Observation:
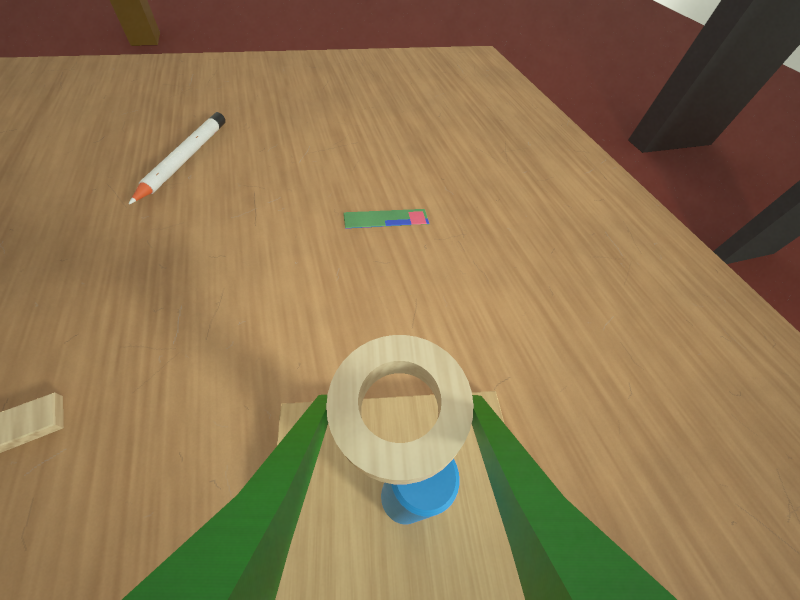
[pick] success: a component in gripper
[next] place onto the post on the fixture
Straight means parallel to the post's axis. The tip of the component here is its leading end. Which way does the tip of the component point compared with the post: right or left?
Right

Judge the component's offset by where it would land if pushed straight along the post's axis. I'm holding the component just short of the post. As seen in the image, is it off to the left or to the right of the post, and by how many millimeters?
To the left, 8 mm

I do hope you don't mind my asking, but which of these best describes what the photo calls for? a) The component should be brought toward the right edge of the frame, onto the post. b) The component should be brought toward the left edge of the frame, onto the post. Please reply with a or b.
a

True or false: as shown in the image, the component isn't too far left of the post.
False

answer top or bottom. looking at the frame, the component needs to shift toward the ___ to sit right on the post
bottom
